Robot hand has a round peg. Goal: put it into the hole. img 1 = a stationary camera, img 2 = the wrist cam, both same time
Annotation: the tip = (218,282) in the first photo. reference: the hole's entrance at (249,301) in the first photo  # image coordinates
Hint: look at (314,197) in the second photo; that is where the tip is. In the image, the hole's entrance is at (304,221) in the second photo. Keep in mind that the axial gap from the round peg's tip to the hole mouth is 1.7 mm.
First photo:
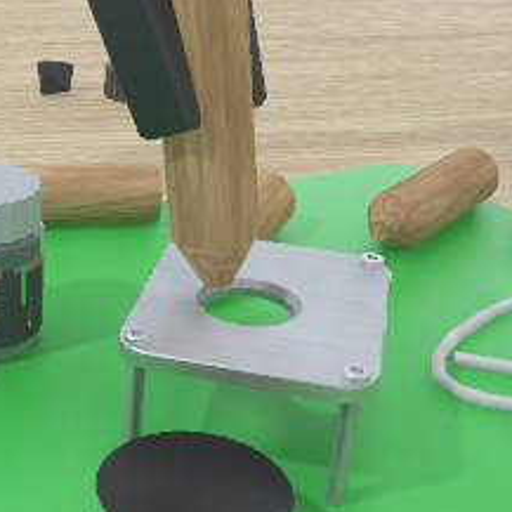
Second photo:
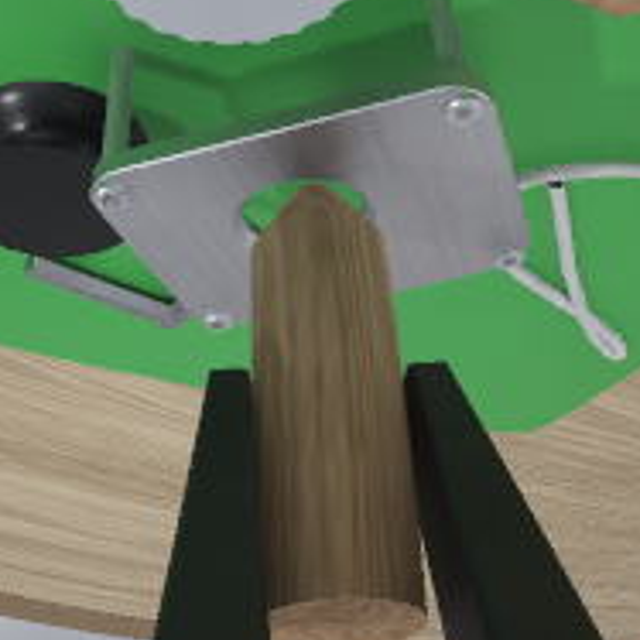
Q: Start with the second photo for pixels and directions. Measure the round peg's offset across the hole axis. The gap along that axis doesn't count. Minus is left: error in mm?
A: 2.2 mm
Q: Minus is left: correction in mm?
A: -2.2 mm
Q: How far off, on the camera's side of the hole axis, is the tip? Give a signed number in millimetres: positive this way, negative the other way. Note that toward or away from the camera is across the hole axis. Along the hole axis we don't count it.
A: 10.3
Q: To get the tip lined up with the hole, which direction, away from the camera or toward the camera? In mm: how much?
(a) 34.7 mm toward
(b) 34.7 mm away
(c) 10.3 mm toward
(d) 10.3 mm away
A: d
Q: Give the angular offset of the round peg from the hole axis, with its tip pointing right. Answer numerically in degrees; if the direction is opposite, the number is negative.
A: 0
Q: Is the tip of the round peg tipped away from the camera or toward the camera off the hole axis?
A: Away
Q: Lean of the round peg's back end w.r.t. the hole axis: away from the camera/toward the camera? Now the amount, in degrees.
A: Toward, 9°
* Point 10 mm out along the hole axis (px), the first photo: (252,267)
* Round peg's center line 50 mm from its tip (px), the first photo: (205,99)
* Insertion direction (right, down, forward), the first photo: [-0.03, 0.90, 0.44]
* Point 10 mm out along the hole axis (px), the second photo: (307,265)
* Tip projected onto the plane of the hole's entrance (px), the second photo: (314,190)
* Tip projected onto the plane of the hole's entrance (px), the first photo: (217,288)
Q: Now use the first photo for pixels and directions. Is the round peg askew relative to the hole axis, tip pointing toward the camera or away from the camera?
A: Toward
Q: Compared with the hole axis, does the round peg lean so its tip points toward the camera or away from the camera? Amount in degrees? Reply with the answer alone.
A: Toward, 4°
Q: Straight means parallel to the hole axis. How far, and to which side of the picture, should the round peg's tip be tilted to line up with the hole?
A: 9° to the left
